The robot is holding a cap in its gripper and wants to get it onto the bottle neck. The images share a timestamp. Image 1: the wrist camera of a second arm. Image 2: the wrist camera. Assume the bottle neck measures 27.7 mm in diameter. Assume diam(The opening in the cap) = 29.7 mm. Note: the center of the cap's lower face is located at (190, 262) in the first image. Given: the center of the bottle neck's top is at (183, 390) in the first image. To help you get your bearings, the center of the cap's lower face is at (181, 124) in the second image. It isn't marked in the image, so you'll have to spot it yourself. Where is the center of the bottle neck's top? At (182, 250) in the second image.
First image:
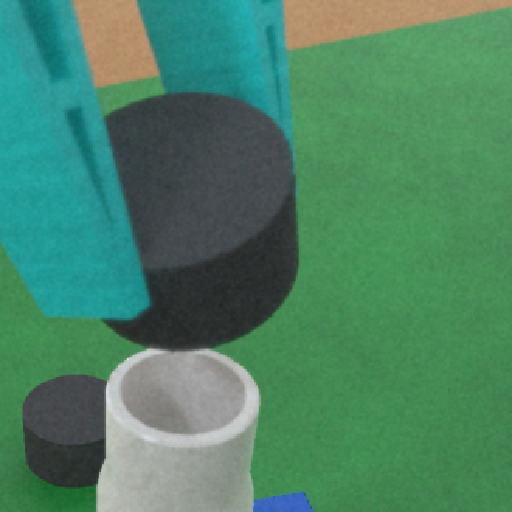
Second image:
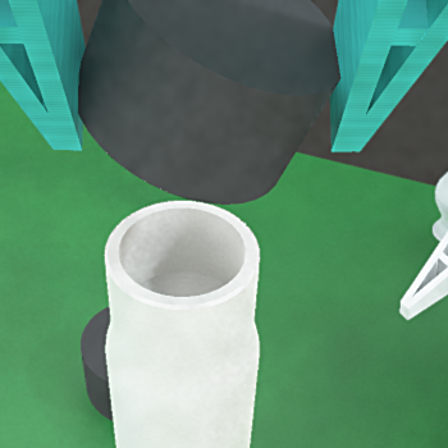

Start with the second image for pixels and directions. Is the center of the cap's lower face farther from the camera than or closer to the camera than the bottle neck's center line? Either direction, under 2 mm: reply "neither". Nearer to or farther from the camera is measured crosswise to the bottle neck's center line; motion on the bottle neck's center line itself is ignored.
neither
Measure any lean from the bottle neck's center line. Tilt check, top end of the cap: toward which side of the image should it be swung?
Left
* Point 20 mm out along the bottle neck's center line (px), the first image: (189, 298)
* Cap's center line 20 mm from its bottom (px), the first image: (170, 173)
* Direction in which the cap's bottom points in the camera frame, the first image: [0.16, 0.57, 0.80]
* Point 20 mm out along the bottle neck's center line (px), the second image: (181, 159)
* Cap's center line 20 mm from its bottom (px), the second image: (235, 10)
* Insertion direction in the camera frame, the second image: [-0.02, 0.61, 0.79]
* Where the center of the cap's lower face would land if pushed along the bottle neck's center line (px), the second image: (182, 251)
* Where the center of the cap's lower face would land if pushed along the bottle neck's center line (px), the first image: (181, 389)
